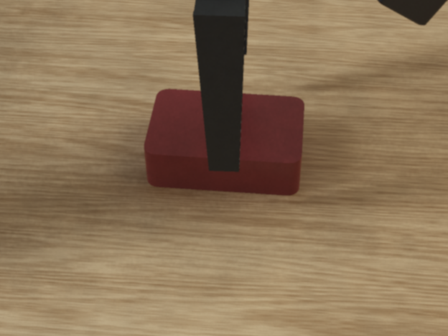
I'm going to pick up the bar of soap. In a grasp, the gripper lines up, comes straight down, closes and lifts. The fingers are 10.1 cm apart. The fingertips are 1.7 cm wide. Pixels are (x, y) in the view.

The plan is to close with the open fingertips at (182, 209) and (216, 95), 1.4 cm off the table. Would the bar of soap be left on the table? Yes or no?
No
